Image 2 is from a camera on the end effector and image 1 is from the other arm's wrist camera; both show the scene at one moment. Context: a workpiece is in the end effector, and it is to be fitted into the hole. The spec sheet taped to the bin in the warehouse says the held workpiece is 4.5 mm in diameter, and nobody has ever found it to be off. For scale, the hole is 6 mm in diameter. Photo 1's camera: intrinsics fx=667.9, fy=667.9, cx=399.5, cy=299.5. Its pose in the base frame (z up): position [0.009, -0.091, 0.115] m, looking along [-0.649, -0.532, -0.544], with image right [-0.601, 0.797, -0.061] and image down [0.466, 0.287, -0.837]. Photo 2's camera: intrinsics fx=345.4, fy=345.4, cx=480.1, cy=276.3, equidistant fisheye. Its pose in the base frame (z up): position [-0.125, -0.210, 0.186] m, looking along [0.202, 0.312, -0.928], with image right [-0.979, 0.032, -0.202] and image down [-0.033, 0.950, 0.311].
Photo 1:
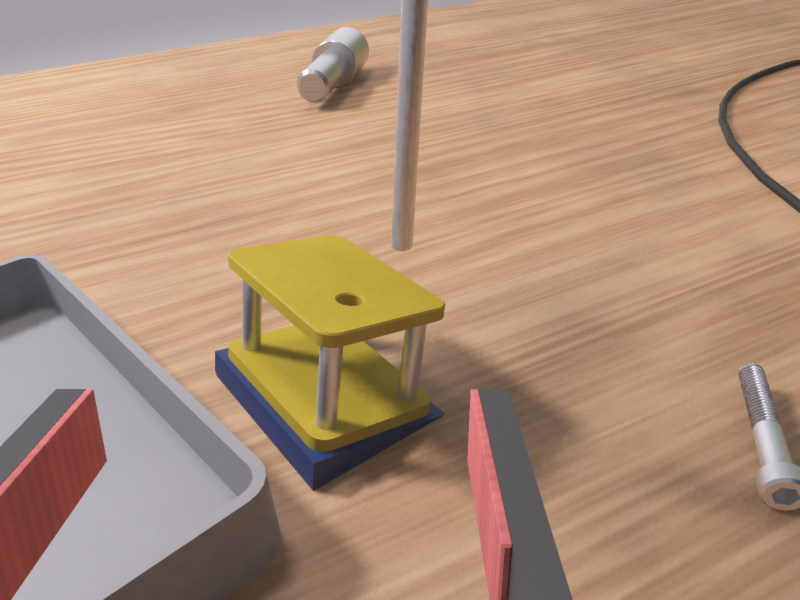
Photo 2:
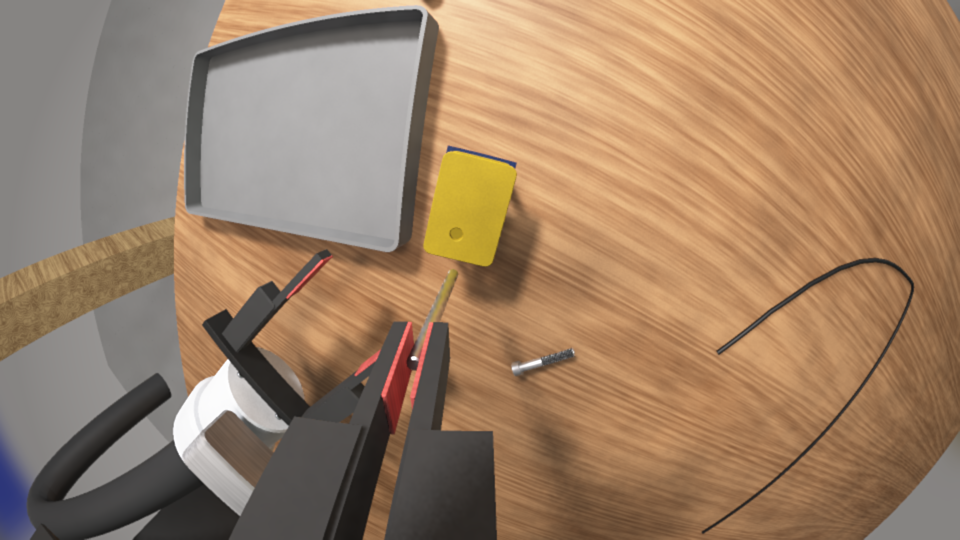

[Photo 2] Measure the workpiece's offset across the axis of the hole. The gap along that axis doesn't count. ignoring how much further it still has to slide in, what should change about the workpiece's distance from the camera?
make it closer

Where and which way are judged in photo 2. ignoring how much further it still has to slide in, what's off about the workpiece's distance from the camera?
it's too far

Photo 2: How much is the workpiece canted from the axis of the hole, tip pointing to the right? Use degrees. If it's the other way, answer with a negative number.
5
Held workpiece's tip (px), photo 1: (401, 247)
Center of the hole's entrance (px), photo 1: (349, 299)
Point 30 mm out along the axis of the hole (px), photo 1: (360, 168)
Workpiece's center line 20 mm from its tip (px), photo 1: (406, 151)
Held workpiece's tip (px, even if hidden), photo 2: (453, 273)
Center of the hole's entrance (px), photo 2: (456, 234)
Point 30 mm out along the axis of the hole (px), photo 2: (451, 254)
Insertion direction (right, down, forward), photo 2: [0.00, -0.37, 0.93]
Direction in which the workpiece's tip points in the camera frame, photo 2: [0.08, -0.36, 0.93]
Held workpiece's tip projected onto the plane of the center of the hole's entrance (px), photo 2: (455, 260)
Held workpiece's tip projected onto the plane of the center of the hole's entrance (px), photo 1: (392, 320)
